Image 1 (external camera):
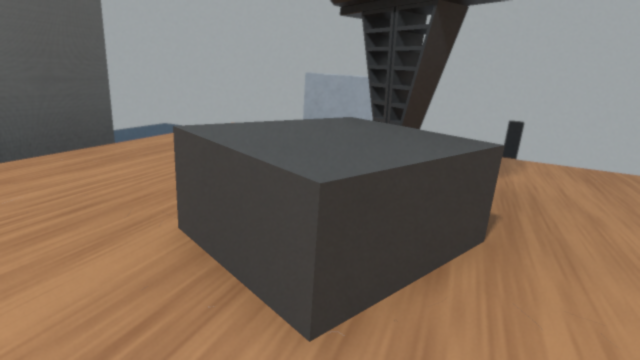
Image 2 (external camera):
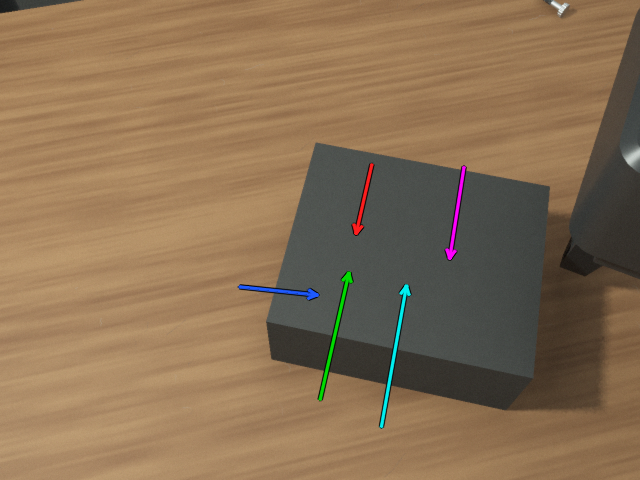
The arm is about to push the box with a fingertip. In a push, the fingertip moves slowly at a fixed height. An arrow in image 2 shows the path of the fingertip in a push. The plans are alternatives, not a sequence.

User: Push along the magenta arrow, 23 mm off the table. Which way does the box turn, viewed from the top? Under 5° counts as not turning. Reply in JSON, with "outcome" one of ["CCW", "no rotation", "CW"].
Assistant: {"outcome": "CW"}

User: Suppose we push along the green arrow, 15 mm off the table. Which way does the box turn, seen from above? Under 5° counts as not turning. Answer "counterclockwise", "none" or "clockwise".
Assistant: clockwise
